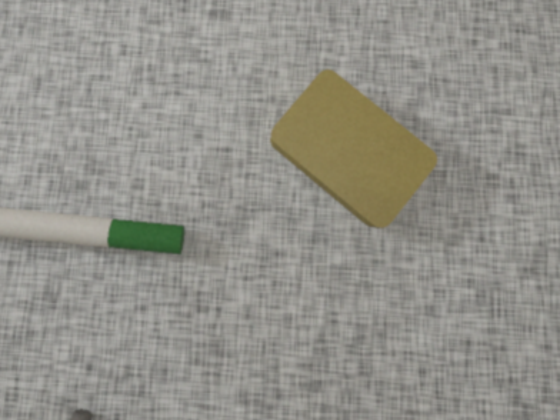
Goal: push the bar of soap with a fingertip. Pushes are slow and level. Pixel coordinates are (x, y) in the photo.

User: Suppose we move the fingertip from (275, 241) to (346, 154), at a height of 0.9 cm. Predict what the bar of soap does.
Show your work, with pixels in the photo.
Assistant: In the photo, it goes mostly up.
The center of mass is at (350, 149).
The push's line passes through the center of mass.
Pushing up, through the center of mass, slides it with almost no turn.
Answer: It slides along with almost no turn.
